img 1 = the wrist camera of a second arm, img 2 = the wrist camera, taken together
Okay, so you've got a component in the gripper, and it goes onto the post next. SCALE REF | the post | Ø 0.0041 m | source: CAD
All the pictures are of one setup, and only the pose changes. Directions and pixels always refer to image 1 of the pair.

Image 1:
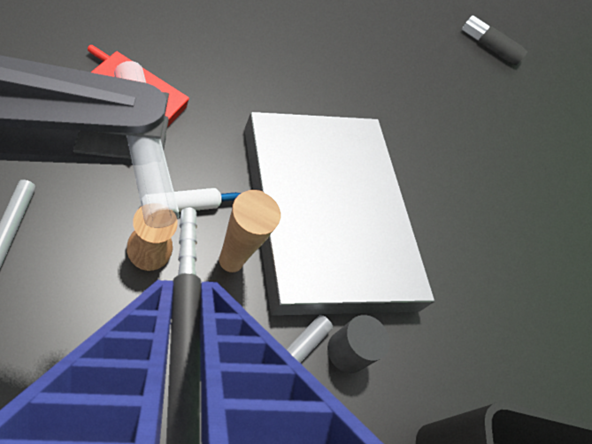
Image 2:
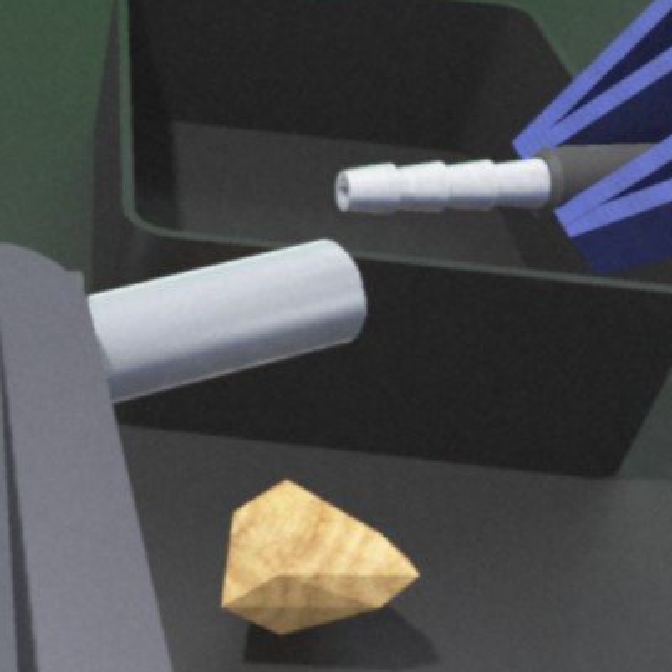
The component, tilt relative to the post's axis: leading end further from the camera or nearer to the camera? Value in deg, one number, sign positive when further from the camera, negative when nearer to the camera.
-1.4

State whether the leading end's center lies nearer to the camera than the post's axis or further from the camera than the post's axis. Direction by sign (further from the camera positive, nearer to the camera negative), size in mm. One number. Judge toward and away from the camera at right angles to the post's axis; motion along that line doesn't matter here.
+5

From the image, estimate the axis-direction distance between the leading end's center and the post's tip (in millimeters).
1 mm

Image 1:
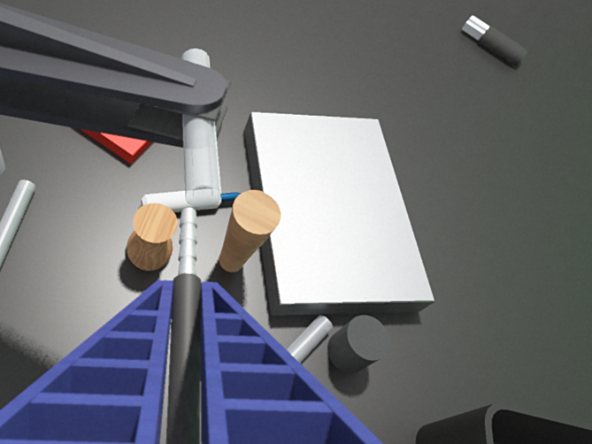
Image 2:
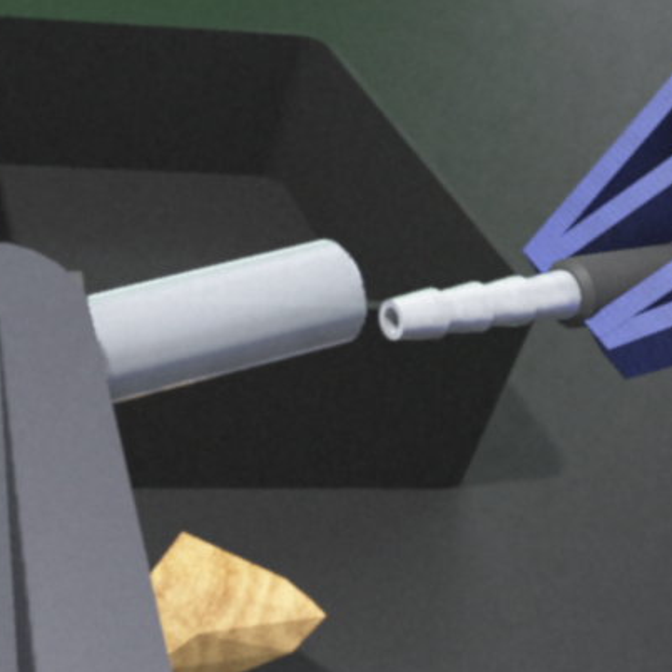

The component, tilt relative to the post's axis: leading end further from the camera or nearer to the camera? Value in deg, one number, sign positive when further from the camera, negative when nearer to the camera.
-5.1

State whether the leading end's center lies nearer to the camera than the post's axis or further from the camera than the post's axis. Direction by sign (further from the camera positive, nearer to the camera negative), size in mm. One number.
-1

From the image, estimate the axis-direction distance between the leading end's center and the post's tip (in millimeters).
3 mm

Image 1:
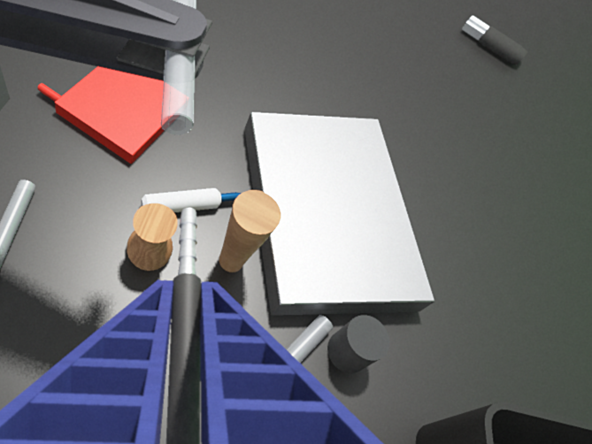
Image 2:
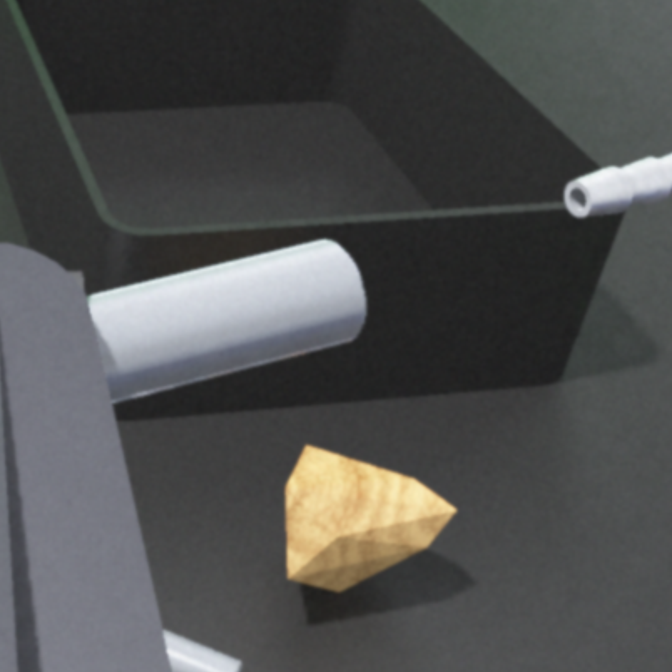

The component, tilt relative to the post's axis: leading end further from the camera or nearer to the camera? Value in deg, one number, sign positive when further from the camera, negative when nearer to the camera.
0.0

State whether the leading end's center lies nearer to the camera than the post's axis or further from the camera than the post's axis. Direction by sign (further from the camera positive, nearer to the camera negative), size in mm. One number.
0

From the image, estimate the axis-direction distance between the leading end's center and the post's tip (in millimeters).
26 mm

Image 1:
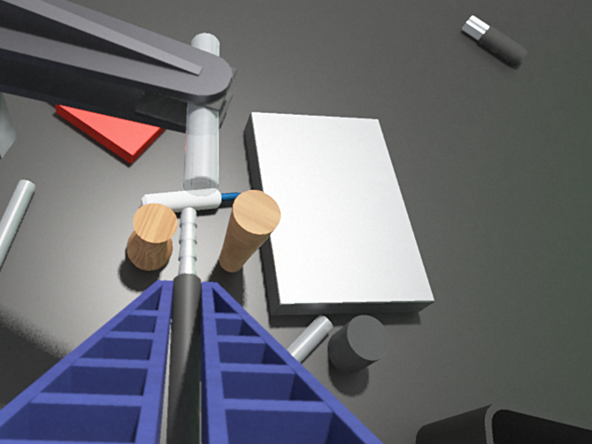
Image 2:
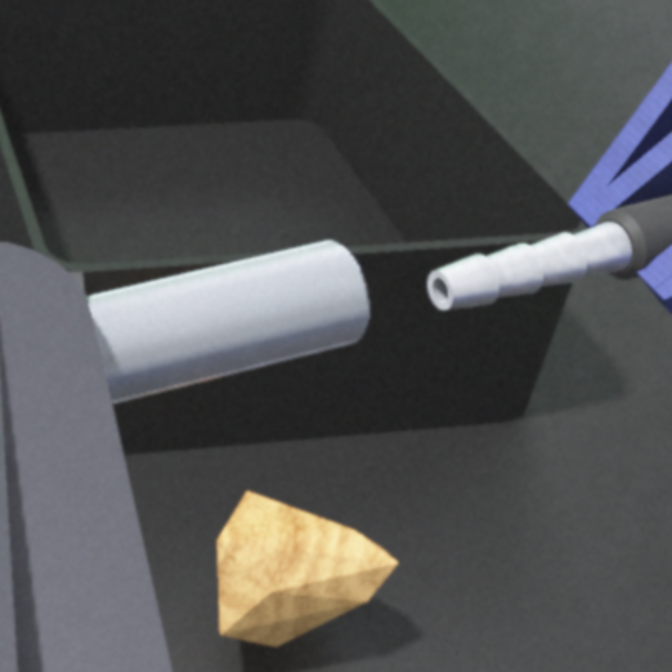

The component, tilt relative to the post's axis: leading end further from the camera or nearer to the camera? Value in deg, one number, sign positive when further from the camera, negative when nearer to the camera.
-0.8

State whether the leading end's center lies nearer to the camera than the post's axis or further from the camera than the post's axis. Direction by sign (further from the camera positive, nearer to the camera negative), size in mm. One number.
0

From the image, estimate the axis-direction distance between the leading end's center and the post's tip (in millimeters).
7 mm

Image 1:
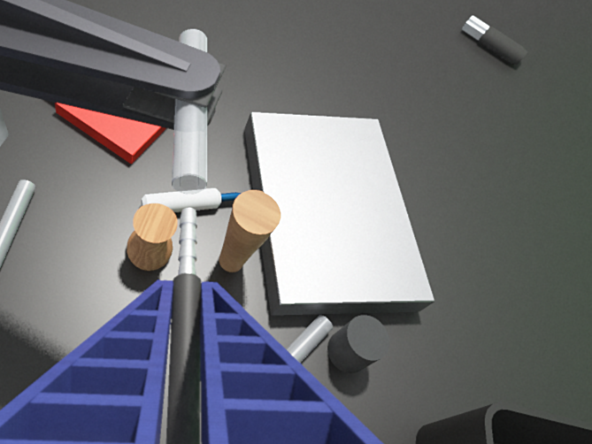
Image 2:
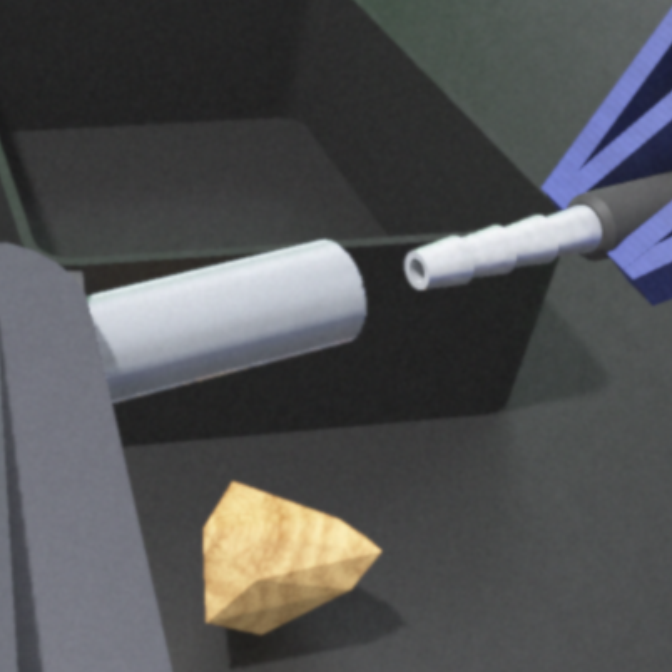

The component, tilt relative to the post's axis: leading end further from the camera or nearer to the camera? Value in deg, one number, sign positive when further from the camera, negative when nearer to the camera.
0.0

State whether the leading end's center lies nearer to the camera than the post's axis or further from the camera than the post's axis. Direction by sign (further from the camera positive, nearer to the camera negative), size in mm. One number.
0

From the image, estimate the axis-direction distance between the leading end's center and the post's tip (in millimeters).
7 mm
